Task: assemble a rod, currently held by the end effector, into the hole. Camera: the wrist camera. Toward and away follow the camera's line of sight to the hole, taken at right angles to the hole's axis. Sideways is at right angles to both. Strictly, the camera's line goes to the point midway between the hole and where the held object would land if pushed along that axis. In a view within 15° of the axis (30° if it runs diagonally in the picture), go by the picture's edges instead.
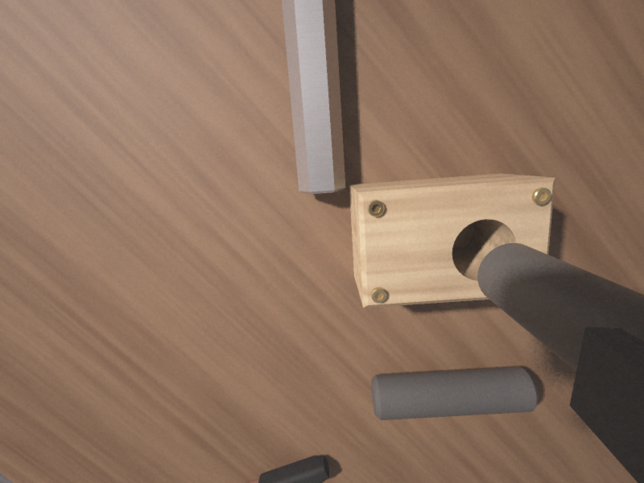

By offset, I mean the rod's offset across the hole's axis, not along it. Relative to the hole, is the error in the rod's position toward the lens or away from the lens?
Away from the lens
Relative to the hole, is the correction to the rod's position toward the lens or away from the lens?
Toward the lens
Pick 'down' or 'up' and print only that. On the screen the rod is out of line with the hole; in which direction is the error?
down
